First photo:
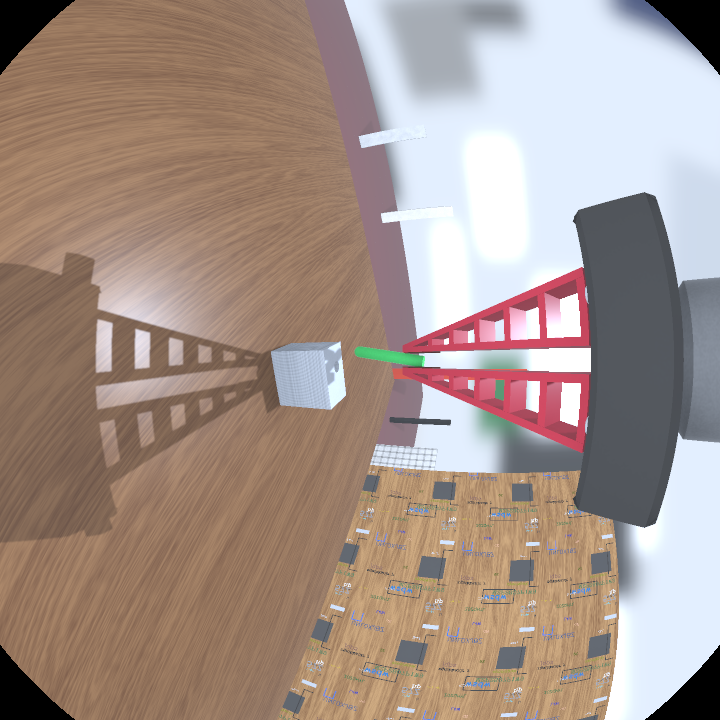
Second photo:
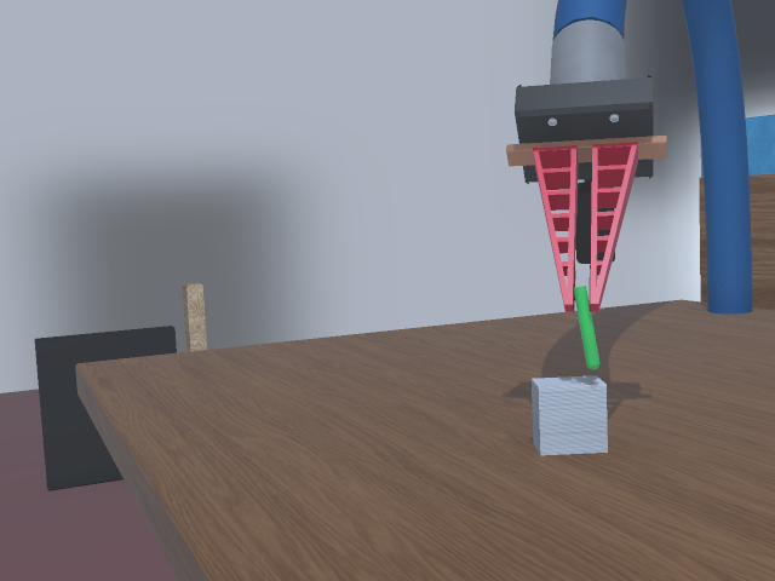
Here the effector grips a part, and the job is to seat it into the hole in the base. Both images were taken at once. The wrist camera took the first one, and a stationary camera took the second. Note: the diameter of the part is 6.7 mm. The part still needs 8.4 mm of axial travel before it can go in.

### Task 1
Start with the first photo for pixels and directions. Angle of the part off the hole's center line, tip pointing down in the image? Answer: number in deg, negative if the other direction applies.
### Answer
-9
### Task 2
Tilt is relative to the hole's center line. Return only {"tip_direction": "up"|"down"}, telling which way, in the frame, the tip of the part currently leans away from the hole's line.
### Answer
{"tip_direction": "up"}
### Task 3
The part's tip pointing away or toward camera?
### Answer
away
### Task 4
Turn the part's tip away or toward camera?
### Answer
toward
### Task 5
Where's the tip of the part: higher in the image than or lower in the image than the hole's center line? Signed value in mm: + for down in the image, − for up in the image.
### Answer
-9.5
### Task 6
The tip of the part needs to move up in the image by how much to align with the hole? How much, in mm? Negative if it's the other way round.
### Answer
-9.5
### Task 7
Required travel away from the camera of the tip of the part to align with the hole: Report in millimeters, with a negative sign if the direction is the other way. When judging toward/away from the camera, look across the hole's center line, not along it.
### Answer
-9.1
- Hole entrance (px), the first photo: (336, 366)
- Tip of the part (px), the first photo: (355, 351)
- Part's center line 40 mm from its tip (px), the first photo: (418, 360)
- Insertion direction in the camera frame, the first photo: [-0.94, 0.00, 0.34]
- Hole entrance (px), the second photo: (576, 381)
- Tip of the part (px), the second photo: (594, 369)
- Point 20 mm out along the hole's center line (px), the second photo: (576, 344)
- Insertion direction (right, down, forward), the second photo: [0.05, 0.99, 0.10]
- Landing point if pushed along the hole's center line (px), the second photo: (594, 385)
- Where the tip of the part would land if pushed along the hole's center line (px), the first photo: (342, 351)
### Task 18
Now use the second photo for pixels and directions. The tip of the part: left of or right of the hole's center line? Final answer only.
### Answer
Right
